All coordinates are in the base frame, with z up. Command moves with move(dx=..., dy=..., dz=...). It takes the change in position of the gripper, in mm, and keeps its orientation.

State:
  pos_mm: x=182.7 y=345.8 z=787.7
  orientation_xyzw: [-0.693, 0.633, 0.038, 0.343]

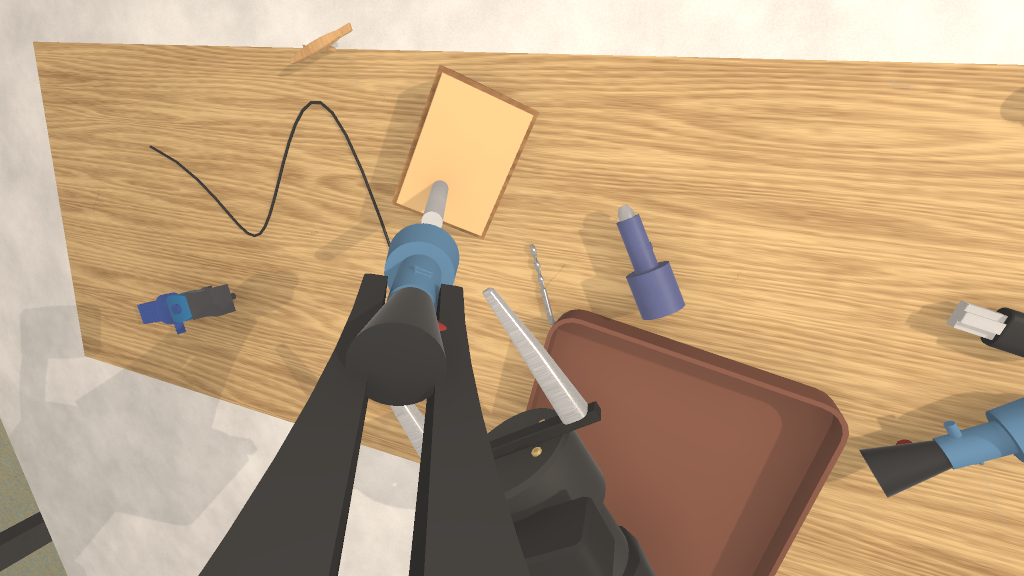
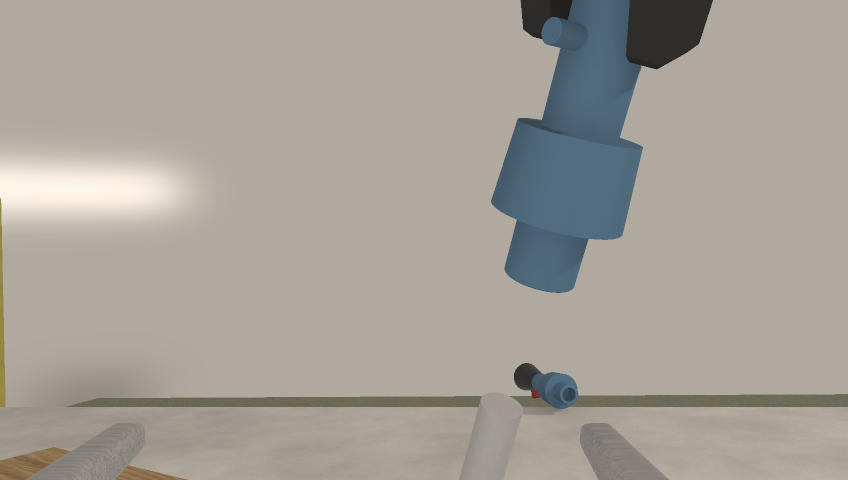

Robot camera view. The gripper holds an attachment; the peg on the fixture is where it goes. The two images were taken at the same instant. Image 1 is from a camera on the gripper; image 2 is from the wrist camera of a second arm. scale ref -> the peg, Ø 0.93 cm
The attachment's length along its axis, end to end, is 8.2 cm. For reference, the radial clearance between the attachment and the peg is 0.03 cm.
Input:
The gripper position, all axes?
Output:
x=182.7 y=345.8 z=787.7

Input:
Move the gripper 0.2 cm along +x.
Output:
move(dx=2.0, dy=0.0, dz=0.0)
